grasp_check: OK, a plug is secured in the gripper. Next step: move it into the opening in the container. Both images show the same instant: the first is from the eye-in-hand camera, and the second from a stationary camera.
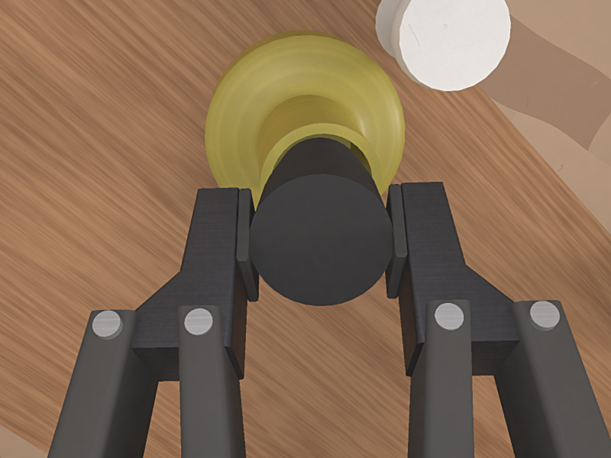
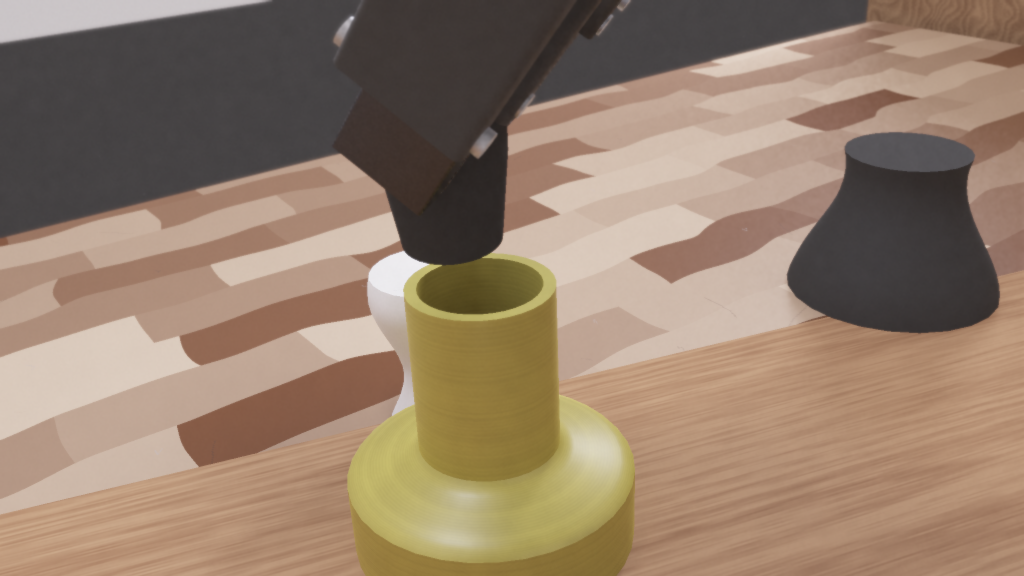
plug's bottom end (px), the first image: (319, 179)
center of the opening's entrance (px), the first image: (321, 184)
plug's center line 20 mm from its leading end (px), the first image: (320, 210)
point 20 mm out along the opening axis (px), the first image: (331, 212)
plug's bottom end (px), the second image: (452, 239)
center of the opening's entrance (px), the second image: (479, 284)
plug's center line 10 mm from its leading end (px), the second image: (447, 194)
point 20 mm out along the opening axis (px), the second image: (474, 191)
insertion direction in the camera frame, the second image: [0.04, 0.90, 0.44]
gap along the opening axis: 10.1 mm
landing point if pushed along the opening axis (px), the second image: (456, 284)
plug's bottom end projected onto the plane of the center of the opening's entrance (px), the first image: (315, 166)
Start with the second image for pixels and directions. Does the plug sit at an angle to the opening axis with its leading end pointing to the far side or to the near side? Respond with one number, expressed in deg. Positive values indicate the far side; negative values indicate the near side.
5
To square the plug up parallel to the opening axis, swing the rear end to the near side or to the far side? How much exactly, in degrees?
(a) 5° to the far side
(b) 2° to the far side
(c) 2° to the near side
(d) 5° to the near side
a
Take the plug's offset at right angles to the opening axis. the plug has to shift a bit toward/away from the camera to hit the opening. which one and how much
toward, 0.7 mm
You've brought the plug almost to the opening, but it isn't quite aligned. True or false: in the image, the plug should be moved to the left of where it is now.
False
